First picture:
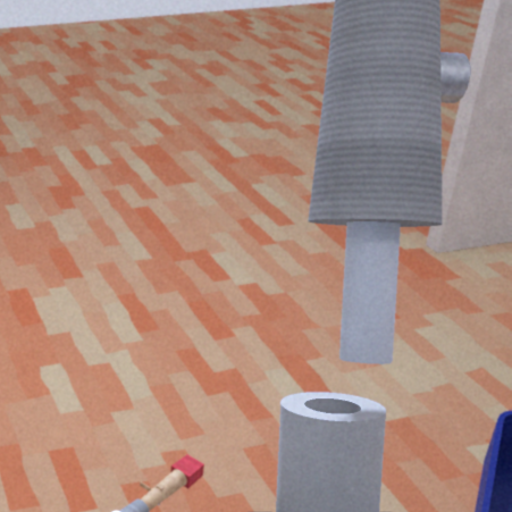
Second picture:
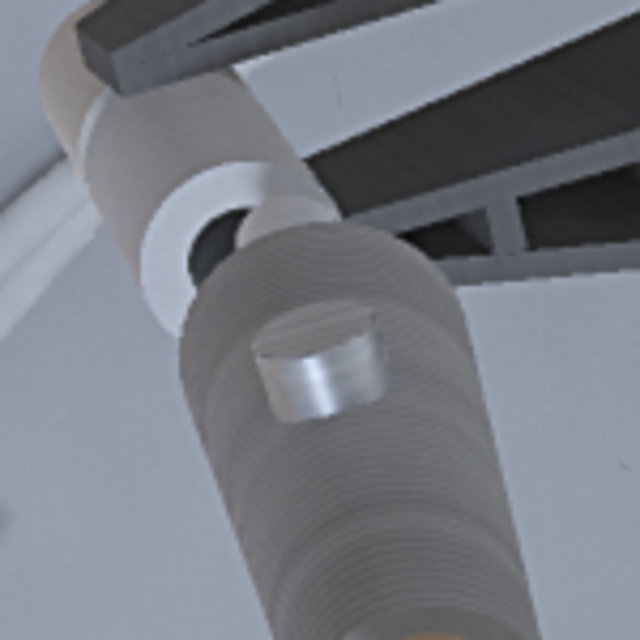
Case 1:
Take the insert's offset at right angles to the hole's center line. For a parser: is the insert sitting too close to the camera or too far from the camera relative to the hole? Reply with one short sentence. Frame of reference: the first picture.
It is too close to the camera.
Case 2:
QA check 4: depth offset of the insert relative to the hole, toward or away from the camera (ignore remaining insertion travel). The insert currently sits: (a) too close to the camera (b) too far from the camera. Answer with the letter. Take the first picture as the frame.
a
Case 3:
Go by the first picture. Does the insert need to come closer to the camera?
No.
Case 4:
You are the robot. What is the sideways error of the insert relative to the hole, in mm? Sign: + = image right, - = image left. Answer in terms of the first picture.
+2.9 mm
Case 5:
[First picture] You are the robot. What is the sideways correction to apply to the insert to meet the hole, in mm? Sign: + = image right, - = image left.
-2.9 mm
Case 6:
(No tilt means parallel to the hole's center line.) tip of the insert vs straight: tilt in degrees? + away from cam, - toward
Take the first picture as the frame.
-8°
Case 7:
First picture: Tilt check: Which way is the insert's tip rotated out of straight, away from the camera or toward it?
The tip is rotated 8° toward the camera.
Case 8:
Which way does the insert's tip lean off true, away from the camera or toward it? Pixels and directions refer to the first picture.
Toward
